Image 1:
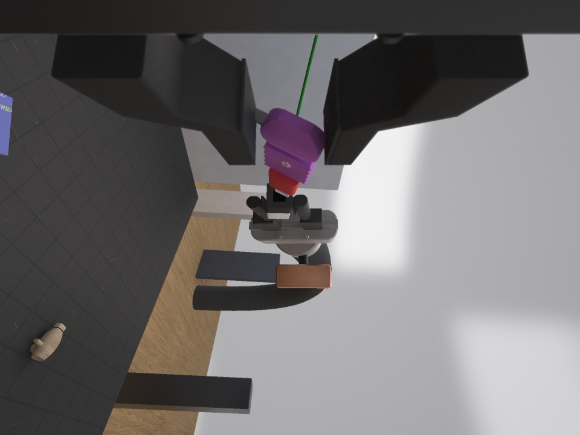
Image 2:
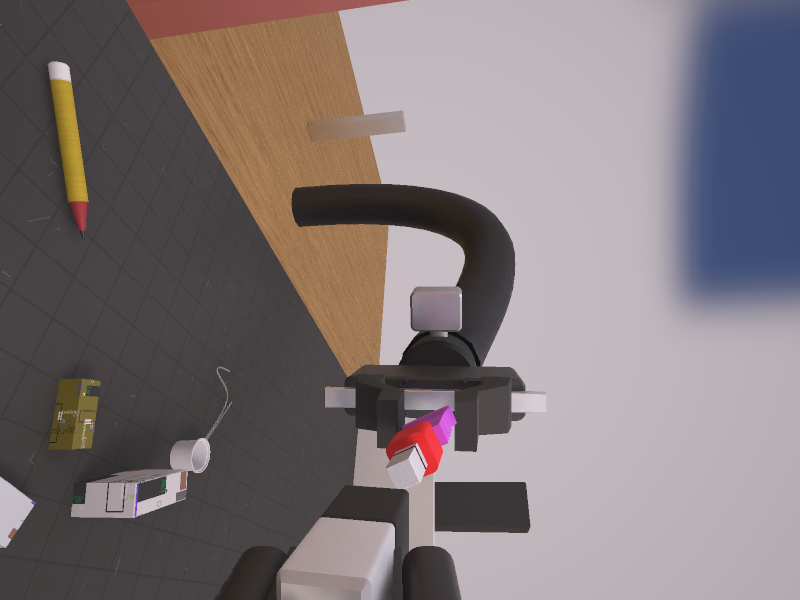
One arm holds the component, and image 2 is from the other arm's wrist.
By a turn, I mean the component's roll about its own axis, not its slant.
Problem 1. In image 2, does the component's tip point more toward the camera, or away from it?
toward
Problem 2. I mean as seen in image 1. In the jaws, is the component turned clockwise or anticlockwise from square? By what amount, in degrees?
26 degrees clockwise
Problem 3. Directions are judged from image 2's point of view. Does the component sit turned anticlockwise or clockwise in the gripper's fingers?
anticlockwise
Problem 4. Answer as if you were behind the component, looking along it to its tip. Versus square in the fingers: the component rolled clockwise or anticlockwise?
clockwise
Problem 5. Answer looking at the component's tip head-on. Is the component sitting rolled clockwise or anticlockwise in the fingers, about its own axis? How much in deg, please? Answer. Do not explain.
26 degrees anticlockwise
